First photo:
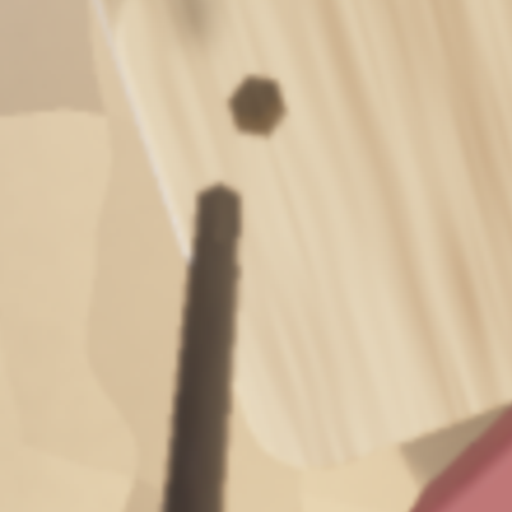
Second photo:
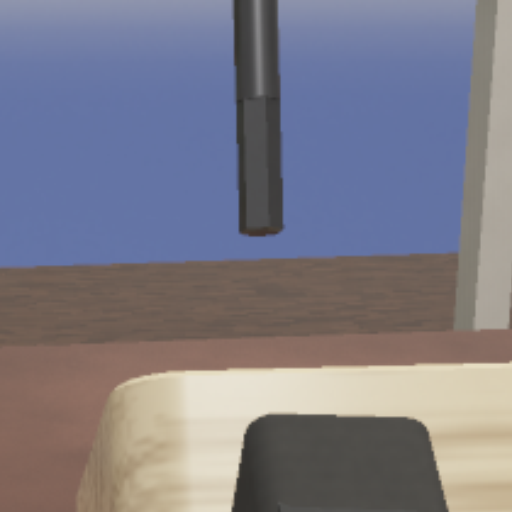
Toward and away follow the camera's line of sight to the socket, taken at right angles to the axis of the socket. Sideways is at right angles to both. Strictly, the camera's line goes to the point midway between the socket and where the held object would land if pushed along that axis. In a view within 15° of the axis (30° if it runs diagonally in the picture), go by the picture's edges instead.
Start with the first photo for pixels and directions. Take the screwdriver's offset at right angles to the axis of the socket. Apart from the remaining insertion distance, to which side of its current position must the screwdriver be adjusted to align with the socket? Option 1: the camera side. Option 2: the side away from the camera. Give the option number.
1
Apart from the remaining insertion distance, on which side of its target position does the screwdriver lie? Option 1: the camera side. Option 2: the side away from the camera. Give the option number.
2
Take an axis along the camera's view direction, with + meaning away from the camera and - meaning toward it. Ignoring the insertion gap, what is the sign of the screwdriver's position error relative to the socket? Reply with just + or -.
+
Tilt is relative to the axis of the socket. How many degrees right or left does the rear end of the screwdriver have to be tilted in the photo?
10° right.
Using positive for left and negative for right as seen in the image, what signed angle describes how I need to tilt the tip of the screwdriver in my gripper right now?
10°
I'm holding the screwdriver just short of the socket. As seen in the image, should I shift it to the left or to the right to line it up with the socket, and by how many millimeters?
To the right, 5 mm
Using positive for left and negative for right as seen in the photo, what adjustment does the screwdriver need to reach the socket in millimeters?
-5 mm
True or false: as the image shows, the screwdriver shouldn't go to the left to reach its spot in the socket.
True
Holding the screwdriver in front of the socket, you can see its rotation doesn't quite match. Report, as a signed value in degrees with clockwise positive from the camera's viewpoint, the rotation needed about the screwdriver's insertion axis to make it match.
-20 degrees
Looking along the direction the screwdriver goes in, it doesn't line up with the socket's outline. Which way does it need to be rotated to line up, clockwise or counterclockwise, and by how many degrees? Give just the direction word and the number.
counterclockwise 20
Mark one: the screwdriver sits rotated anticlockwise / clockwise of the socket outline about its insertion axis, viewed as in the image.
clockwise
